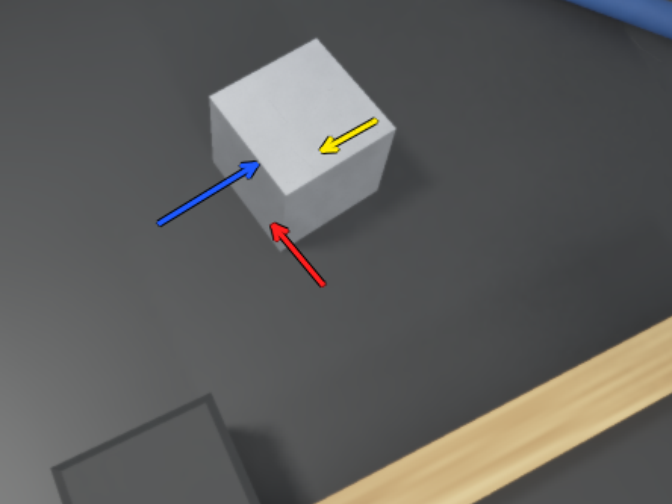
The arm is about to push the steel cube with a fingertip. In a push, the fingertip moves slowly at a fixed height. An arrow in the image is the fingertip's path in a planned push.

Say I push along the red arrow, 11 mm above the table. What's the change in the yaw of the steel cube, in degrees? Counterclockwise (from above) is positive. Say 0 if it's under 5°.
-15
